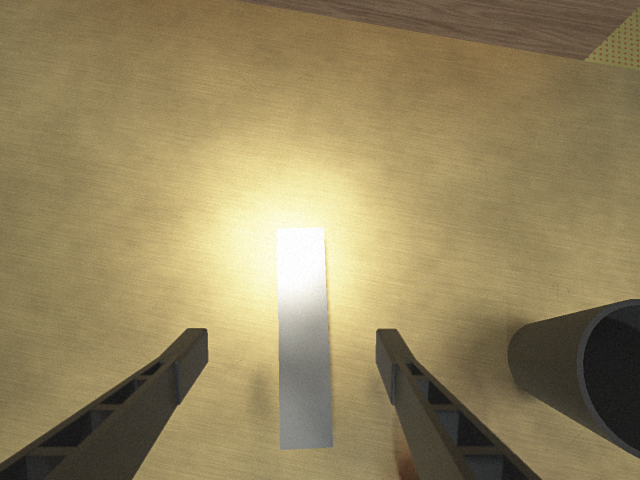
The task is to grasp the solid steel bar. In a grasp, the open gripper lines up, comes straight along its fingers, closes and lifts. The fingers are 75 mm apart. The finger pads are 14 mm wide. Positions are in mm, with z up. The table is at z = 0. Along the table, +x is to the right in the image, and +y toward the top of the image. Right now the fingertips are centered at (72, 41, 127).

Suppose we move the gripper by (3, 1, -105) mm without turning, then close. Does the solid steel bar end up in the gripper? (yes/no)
yes
